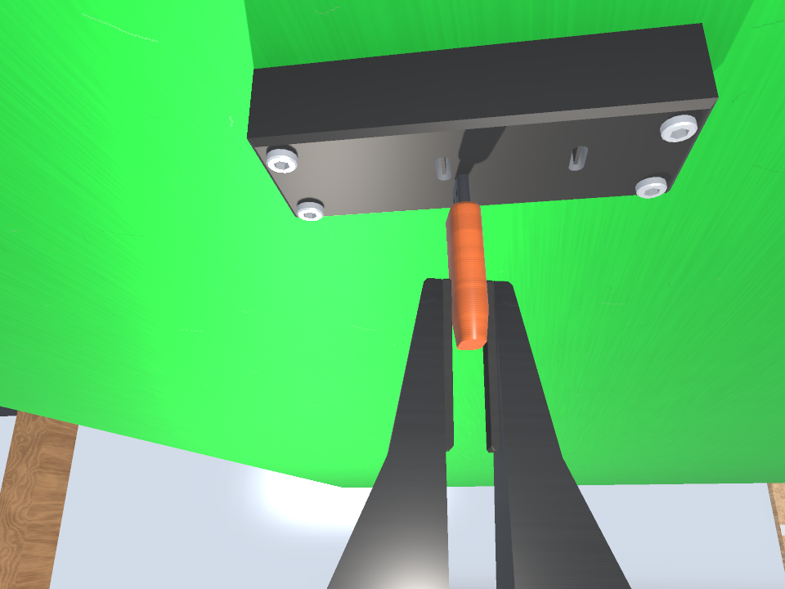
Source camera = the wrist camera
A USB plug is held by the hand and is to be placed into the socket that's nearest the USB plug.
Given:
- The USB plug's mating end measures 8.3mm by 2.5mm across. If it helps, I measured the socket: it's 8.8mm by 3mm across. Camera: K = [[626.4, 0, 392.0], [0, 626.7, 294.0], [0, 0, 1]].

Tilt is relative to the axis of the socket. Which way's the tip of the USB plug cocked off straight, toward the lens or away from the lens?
Toward
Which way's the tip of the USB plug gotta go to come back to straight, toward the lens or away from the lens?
Away
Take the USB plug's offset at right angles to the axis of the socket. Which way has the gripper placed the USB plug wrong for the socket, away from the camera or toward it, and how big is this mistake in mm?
Away from the camera, 3.2 mm.
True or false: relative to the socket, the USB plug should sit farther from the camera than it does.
False
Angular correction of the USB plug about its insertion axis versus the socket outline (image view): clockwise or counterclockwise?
counterclockwise
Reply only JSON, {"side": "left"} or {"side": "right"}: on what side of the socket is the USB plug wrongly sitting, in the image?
{"side": "right"}
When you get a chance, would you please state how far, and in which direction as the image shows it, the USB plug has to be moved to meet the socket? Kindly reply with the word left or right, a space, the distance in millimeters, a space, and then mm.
left 3.4 mm
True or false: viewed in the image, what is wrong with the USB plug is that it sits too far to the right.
True
